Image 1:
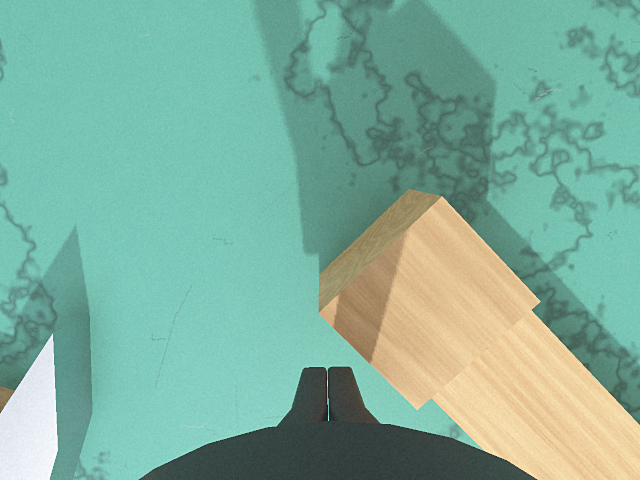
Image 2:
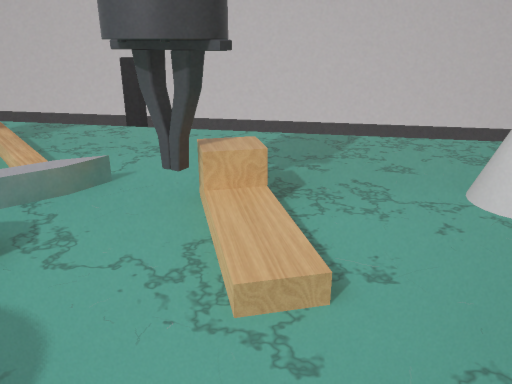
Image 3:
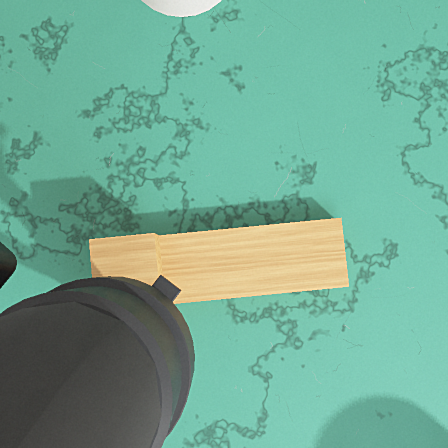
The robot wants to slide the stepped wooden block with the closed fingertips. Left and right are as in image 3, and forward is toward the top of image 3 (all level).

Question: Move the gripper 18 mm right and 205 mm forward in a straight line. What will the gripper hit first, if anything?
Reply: The stepped wooden block
